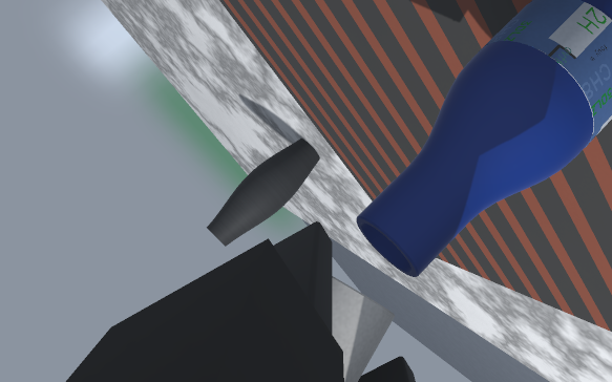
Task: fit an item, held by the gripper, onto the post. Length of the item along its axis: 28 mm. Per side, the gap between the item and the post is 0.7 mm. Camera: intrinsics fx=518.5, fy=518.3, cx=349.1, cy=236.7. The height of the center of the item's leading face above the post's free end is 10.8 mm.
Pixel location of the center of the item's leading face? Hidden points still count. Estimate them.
(345, 285)
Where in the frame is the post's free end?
(385, 248)
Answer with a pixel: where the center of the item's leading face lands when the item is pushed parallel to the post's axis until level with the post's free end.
(382, 247)
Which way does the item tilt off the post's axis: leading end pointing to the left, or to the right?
Left
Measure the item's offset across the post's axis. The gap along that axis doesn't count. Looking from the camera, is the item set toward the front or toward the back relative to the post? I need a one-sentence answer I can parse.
It is set toward the back.
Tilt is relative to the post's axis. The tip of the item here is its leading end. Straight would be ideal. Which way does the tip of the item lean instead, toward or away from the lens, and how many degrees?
Toward the lens, 5°
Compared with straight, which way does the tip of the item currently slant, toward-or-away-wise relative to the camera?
Toward the camera
